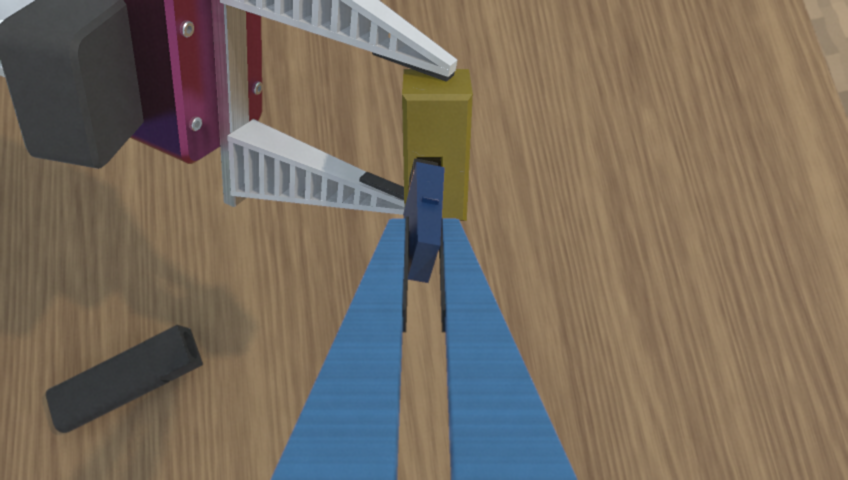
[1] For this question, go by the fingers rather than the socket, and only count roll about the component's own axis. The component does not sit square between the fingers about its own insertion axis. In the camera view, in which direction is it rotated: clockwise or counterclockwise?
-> Clockwise
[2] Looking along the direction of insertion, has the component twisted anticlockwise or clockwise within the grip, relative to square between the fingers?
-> clockwise
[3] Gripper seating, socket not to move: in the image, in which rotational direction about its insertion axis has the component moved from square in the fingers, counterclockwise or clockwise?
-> Clockwise
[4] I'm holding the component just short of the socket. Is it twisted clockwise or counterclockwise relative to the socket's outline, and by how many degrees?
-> Clockwise, 13 degrees.
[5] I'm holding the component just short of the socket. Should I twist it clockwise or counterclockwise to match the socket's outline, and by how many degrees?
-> Counterclockwise, 13 degrees.
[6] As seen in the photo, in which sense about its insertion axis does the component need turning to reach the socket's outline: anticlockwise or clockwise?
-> anticlockwise
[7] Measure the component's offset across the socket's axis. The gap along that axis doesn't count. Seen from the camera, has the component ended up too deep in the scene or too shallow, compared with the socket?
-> Too shallow
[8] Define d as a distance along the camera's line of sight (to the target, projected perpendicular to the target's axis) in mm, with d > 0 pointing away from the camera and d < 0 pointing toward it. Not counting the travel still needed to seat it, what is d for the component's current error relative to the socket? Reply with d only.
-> -7
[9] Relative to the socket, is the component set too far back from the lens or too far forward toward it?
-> Too far forward toward the lens, 7 mm.
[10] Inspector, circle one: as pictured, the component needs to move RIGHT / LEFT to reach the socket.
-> Right
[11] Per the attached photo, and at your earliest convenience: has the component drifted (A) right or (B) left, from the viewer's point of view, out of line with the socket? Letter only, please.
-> B
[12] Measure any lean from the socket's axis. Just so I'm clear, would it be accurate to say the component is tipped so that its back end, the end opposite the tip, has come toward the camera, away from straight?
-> No
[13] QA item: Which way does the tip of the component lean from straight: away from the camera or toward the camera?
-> The tip leans 2° toward the camera.
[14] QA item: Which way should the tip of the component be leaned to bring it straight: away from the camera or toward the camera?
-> The tip should be leaned 2° away from the camera.
